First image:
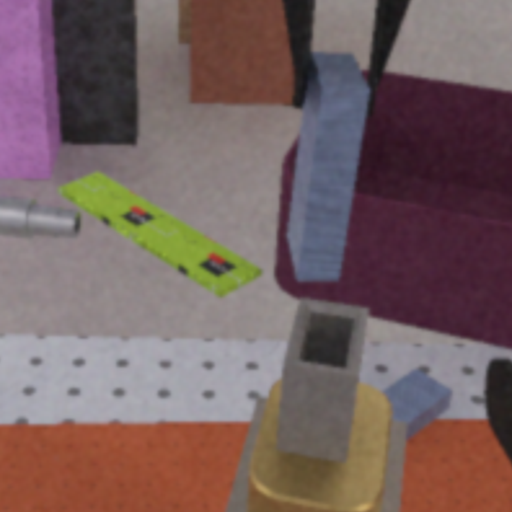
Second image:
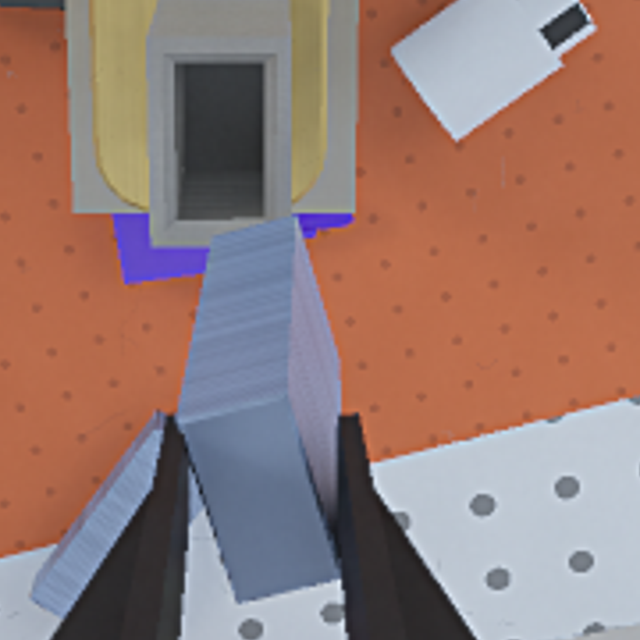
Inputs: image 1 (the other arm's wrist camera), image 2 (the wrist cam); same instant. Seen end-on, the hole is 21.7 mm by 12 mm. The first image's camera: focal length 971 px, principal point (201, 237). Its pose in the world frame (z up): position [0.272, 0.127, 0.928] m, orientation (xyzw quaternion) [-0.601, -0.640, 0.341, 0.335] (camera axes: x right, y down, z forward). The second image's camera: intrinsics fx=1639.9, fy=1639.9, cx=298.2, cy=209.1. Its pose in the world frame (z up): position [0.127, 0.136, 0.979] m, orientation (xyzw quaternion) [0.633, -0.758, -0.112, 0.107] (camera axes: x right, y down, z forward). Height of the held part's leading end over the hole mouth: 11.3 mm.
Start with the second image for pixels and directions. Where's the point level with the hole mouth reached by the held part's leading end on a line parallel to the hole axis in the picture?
(276, 268)

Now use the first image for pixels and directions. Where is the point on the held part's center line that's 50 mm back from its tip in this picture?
(336, 89)

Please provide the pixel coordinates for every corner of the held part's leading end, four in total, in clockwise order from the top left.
(288, 237), (325, 238), (336, 280), (298, 280)

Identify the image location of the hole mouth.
(327, 334)

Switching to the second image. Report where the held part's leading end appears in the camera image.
(276, 298)

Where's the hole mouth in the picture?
(219, 144)

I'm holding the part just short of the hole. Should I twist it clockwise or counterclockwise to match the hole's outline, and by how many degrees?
Clockwise, 16 degrees.

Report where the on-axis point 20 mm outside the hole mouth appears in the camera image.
(215, 189)

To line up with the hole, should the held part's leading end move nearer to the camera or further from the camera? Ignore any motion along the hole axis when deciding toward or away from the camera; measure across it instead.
Nearer

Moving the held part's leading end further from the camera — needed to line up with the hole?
No

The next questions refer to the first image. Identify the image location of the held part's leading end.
(312, 258)

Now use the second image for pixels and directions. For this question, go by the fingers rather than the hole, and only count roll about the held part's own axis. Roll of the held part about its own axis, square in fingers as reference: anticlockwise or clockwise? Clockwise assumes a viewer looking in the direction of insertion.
Anticlockwise

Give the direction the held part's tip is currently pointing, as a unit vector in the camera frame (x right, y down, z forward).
[0.01, -0.31, 0.95]

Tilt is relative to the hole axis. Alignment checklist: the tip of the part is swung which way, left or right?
right

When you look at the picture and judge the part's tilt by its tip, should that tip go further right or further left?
The tip should go further left.

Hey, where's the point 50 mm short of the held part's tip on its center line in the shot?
(263, 477)

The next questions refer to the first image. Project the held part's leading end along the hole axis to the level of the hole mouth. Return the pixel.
(308, 292)
